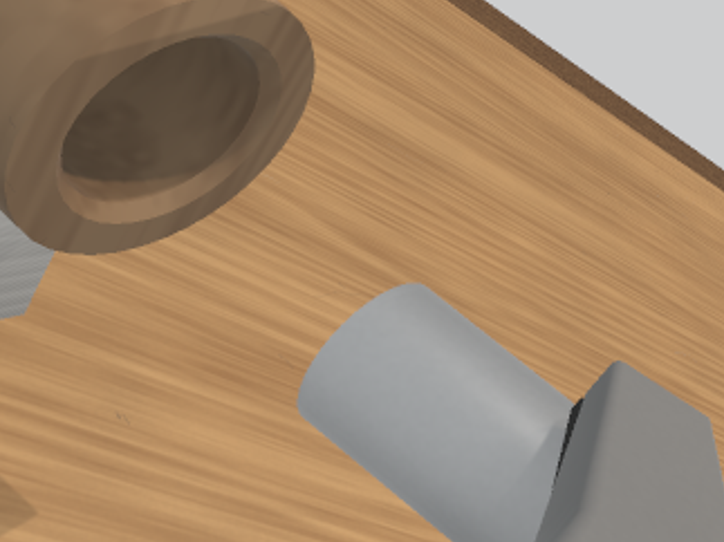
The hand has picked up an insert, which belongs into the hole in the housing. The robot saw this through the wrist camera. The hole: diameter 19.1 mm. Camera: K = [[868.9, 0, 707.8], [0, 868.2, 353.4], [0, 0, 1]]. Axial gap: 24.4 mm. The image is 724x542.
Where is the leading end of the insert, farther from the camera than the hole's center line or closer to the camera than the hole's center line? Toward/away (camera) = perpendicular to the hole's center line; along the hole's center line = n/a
farther
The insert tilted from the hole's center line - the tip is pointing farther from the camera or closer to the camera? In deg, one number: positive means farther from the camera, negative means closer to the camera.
7
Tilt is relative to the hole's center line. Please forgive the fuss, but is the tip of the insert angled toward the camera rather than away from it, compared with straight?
No
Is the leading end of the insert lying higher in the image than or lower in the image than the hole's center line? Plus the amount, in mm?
lower, 2.7 mm
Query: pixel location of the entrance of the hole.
(179, 133)
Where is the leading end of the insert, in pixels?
(369, 352)
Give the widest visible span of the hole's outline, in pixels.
222 px
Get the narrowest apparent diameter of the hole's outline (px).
129 px
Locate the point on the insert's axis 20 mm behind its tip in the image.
(528, 482)
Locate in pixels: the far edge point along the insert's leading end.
(393, 373)
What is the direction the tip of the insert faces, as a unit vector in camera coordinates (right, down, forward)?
[-0.79, -0.60, 0.11]
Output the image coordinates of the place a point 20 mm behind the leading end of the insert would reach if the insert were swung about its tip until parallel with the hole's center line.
(521, 495)
